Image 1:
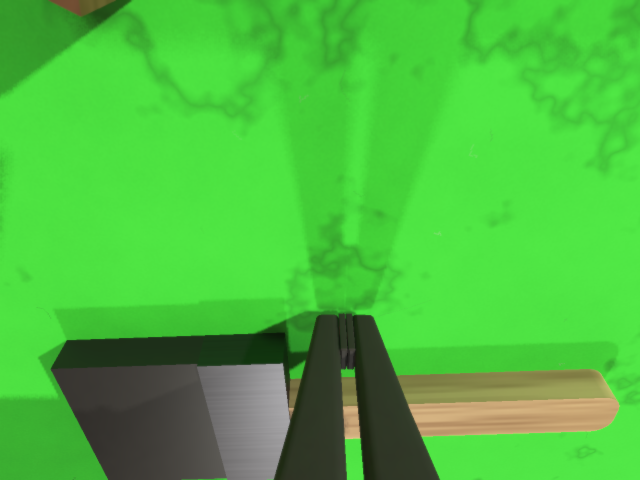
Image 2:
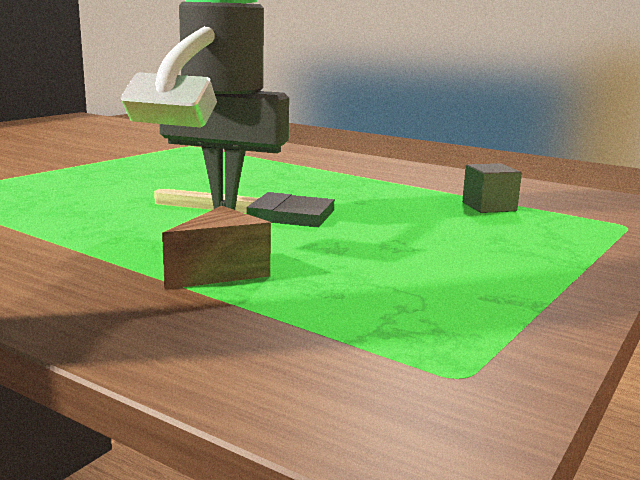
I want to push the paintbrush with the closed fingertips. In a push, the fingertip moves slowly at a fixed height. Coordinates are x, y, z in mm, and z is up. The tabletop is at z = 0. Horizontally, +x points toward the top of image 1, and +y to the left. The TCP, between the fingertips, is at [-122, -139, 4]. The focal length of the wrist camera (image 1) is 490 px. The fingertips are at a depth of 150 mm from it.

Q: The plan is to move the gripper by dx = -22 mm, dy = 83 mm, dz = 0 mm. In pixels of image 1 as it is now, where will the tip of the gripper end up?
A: [90, 372]

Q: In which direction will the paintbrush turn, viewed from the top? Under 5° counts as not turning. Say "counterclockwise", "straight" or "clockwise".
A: counterclockwise
